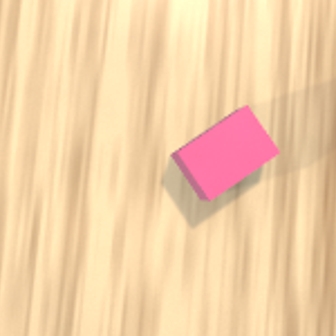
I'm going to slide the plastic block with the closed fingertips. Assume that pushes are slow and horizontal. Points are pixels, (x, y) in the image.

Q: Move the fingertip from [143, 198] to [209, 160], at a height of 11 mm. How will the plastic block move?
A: It slides along with almost no turn.

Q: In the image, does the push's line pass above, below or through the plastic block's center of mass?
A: Through it

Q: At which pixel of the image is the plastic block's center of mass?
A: [223, 153]
